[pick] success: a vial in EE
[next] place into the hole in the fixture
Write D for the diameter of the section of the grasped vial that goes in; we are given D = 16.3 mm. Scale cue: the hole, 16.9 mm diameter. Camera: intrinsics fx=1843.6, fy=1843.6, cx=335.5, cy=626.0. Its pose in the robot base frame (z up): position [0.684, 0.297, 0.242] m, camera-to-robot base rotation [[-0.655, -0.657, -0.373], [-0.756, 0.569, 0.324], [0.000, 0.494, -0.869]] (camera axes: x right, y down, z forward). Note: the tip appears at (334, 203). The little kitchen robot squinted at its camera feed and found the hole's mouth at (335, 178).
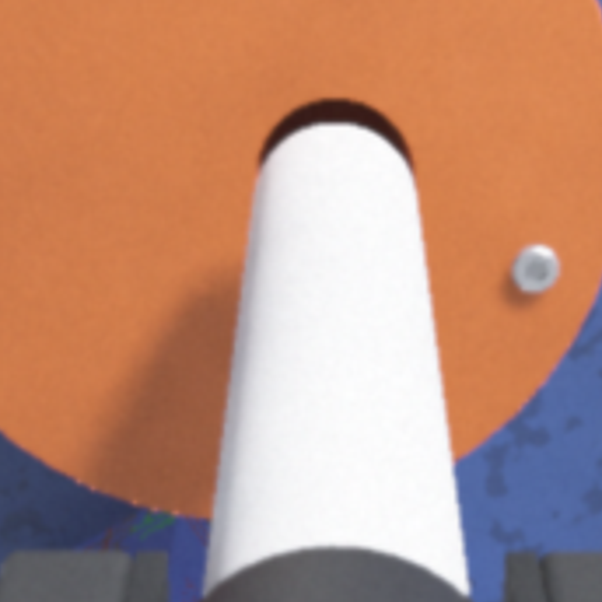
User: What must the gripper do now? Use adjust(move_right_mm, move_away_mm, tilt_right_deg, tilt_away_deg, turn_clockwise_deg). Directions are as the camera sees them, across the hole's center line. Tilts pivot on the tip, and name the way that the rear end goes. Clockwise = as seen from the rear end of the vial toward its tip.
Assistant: adjust(0.1, 0.2, 0, 0, 0)
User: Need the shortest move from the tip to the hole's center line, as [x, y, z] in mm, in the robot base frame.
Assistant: [-0.2, 0.0, 0.0]
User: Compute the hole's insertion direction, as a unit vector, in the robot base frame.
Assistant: [0.00, 0.00, -1.00]
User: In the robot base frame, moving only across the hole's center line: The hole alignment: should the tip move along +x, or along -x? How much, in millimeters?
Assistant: 0.2 mm -x
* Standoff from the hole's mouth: 9.5 mm
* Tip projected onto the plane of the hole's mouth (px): (334, 176)
